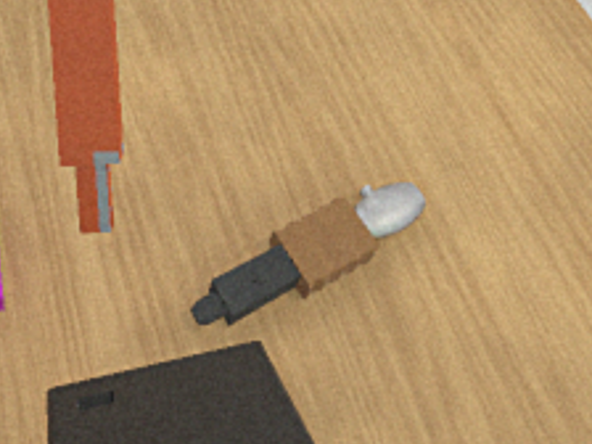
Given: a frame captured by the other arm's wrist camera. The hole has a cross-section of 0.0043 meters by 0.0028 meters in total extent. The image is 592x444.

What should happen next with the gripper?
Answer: Swing the grasped part's rear end 3° left and 3° farther from the camera, pivoting on its tip. Twist it 14° counterclockwise, as seen from its rear end. Shift the grasped part 2.5 mm left and 2.9 mm closer to the camera. Then push it straight in.

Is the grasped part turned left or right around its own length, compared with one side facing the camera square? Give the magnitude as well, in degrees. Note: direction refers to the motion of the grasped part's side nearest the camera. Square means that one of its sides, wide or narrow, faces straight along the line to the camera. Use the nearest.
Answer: Can't tell exactly from this view: somewhere between 37° left and 4° left. A closer look or another angle would help.

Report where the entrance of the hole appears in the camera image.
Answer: (95, 400)

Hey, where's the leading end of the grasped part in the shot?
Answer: (97, 229)

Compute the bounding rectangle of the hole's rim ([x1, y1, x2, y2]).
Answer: [76, 389, 115, 411]

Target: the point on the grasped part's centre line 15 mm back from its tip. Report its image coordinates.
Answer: (88, 106)

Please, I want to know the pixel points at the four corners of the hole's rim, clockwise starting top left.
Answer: (76, 398), (113, 389), (115, 402), (77, 411)

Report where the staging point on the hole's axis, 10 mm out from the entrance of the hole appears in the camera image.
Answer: (86, 317)

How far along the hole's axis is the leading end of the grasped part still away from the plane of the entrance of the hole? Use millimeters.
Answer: 19.0 mm

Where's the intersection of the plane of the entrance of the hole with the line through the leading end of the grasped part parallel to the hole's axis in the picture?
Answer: (115, 382)
